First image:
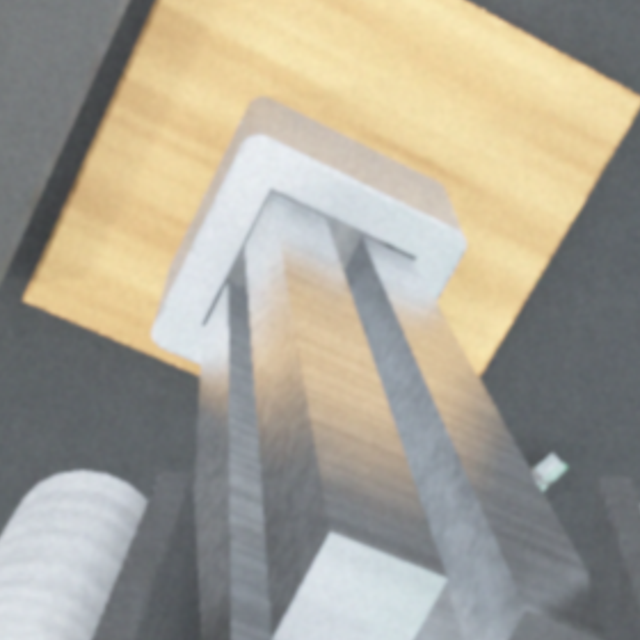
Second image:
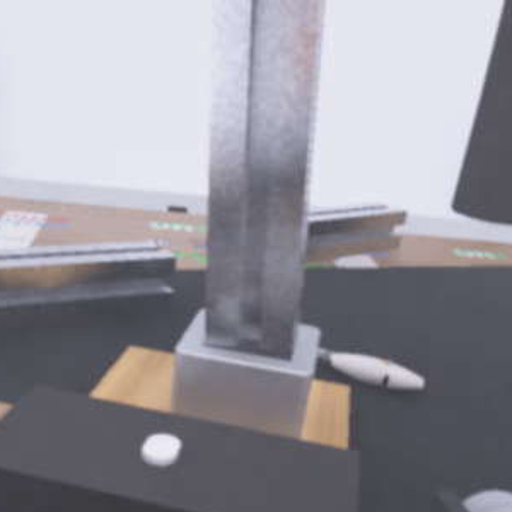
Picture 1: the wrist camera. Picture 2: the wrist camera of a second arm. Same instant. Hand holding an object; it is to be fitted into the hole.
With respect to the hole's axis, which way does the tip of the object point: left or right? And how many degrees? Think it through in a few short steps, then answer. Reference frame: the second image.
Tip at (253, 333)
50 mm back along its center line: (266, 105)
If it were straight, that would be at (289, 106)
The difference has a component of 23.7 px left
At about 4.86 px/mm, that's 23.7 / 4.86 = 4.9 mm
Its tail end leans asin(4.9 / 50) = 6° that way, so its tip points right
Final answer: Right, 6°
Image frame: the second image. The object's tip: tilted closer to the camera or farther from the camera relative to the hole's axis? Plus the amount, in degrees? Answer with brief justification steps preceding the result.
If it were straight, the object would be seen about 69° from end-on
It's seen about 71° from end-on
Its tail end leans 71 - 69 = 2° farther from the camera, so its tip points closer to the camera
Final answer: Closer, 2°
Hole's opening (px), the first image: (308, 291)
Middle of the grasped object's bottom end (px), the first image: (308, 296)
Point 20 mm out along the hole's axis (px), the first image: (310, 354)
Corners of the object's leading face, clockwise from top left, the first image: (271, 192), (413, 260), (343, 393), (202, 332)
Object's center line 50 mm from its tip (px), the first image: (344, 456)
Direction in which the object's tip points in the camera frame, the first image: [-0.15, -0.32, 0.94]
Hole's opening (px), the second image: (252, 338)
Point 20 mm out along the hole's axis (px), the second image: (265, 255)
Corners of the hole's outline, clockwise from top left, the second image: (217, 317), (298, 331), (291, 361), (201, 345)
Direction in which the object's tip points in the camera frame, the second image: [0.00, 0.90, 0.43]
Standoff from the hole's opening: 1.2 mm
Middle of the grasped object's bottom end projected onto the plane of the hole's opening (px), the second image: (253, 338)
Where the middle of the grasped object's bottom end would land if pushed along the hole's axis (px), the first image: (308, 292)
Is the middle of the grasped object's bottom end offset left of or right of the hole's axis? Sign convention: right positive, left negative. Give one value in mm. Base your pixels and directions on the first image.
-0.1
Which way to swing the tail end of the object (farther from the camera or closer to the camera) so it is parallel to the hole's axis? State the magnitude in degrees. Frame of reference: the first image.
Farther, 5°
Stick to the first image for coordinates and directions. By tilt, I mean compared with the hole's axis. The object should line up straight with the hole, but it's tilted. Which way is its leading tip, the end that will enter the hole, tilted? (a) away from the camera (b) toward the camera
a
